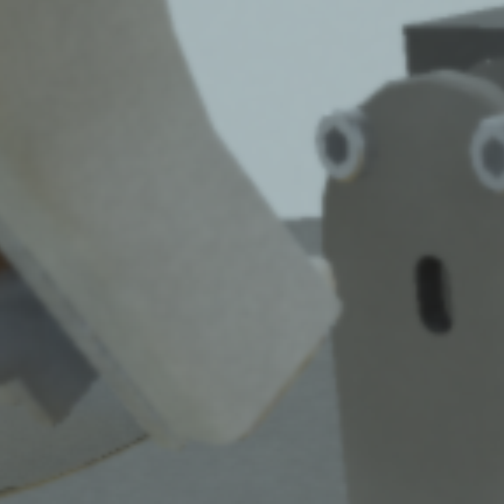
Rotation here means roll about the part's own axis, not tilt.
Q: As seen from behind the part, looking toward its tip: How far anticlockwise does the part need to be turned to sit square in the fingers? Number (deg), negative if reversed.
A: 0
